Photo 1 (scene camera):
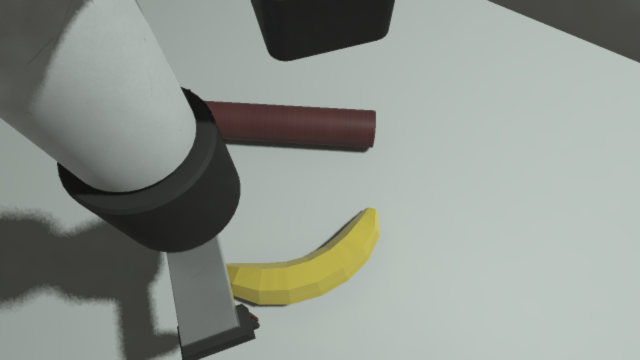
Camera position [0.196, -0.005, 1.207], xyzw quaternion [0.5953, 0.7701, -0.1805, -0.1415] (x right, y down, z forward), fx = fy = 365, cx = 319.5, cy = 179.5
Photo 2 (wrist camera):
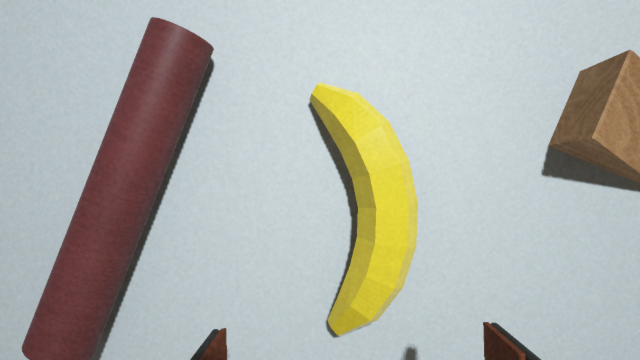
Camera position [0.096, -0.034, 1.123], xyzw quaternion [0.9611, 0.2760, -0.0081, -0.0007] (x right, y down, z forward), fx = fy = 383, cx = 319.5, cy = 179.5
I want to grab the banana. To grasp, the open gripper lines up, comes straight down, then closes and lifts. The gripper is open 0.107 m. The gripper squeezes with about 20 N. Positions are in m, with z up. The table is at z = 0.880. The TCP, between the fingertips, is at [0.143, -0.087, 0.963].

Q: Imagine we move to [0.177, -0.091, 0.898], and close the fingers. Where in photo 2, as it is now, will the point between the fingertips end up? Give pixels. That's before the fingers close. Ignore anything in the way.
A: [391, 338]

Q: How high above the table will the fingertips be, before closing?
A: 0.018 m

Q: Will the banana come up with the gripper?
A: No

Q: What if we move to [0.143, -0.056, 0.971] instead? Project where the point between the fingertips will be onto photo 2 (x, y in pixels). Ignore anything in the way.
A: [397, 294]

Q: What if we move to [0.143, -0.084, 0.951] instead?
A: [356, 334]

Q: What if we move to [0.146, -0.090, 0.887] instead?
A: [346, 304]
